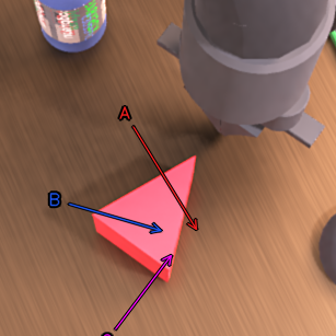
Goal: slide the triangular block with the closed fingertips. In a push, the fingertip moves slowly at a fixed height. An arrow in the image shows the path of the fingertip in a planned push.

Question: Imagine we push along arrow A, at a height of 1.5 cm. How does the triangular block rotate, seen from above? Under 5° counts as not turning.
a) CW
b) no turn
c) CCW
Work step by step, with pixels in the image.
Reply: The push goes from (133, 126) to (196, 229).
In the image, it goes mostly down.
The center of mass is at (152, 221).
The push's line passes right of the center of mass.
Pushing down, right of the center of mass, turns it clockwise.
Answer: a
